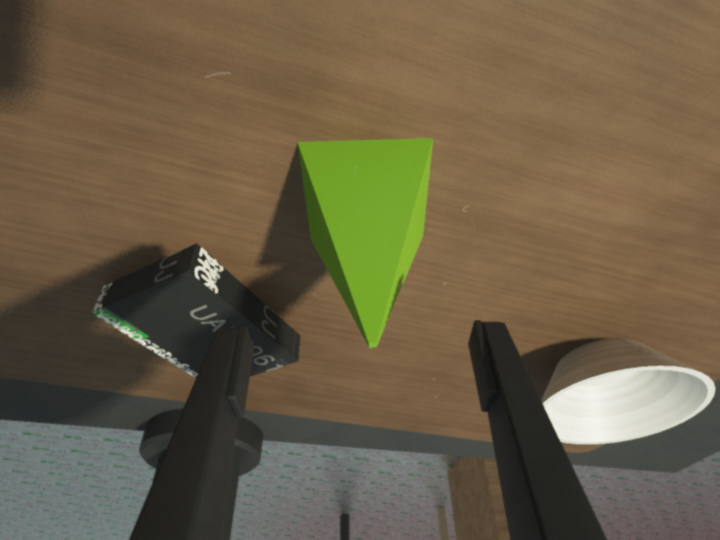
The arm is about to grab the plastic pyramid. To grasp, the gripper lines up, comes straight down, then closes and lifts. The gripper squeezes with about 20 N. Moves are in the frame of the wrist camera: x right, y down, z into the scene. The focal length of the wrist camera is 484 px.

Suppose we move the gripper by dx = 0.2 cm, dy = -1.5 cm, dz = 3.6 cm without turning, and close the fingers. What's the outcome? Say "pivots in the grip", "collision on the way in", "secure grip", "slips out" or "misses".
secure grip

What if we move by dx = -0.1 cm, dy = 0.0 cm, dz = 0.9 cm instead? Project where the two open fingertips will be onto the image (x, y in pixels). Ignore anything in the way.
(254, 332) and (461, 327)

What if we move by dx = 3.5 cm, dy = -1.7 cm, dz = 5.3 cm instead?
(364, 277) and (525, 273)

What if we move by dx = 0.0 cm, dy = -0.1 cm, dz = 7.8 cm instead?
(289, 310) and (431, 307)

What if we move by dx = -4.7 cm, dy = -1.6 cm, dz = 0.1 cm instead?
(96, 284) and (315, 279)

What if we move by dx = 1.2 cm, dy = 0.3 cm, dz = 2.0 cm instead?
(299, 338) and (492, 333)

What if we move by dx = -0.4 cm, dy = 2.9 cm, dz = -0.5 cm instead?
(231, 440) and (460, 435)

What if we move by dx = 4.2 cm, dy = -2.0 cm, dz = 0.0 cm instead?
(390, 269) and (610, 264)
